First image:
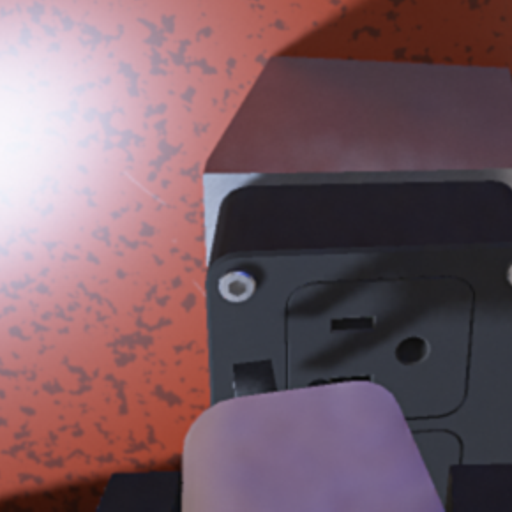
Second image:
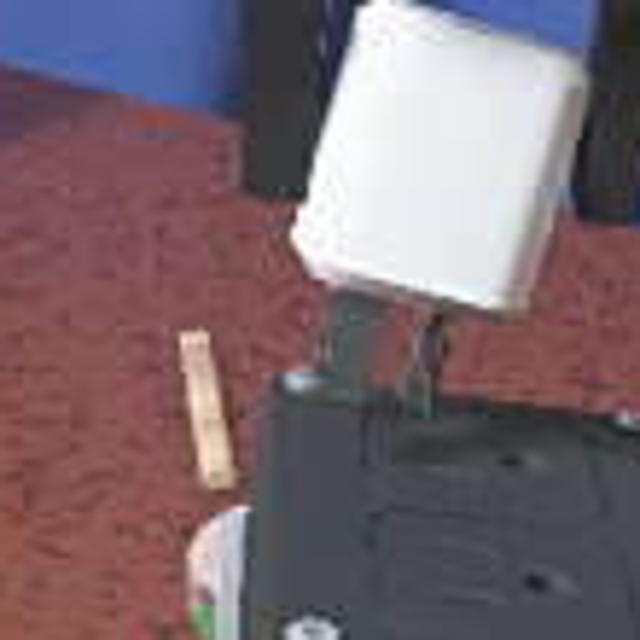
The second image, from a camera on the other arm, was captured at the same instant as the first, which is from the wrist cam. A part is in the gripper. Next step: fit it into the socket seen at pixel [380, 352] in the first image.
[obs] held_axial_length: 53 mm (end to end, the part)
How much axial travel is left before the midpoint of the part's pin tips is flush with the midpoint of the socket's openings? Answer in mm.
7.3 mm
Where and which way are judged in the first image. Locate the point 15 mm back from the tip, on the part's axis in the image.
(293, 445)
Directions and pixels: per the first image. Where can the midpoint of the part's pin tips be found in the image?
(283, 395)
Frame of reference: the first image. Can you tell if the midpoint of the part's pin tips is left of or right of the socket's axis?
left
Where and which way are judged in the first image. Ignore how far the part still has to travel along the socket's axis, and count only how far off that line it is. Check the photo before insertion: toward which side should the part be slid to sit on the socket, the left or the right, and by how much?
The right, 17.2 mm
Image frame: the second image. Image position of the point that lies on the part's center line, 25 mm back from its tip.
(421, 229)
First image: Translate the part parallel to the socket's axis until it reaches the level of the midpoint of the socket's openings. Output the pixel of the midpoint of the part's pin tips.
(284, 367)
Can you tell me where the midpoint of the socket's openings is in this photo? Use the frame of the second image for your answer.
(482, 458)
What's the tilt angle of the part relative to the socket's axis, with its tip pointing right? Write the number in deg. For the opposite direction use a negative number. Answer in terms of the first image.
-8
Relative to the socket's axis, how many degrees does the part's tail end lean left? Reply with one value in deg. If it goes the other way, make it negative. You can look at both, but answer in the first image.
-8
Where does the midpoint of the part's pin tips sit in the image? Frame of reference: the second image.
(370, 401)
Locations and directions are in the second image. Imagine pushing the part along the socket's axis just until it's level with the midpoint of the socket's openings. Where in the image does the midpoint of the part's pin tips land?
(361, 449)
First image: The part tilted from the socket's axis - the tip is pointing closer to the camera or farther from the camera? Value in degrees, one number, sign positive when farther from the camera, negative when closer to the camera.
9
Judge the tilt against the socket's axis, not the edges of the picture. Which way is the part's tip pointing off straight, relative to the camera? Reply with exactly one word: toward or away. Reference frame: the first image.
away
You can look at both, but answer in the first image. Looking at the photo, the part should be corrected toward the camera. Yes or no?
Yes
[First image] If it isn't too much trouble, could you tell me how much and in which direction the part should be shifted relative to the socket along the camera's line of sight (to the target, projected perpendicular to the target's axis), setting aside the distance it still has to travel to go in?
1.0 mm toward the camera
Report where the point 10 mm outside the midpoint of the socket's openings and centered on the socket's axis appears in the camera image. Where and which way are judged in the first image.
(385, 389)
